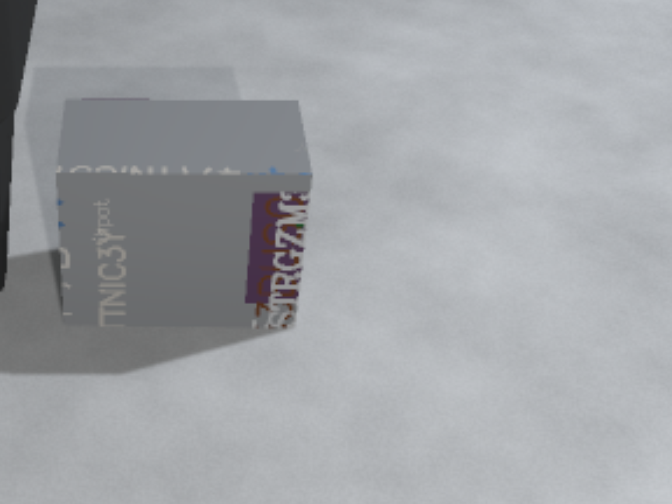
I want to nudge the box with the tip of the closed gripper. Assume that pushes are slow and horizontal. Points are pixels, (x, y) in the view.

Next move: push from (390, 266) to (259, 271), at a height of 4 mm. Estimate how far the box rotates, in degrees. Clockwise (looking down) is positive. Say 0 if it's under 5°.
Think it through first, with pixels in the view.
In the view, it goes mostly left.
The center of mass is at (180, 213). Projected to the push's height, it's at (178, 273).
The push's line passes through the center of mass.
Pushing left, through the center of mass, slides it with almost no turn.
Answer: 0
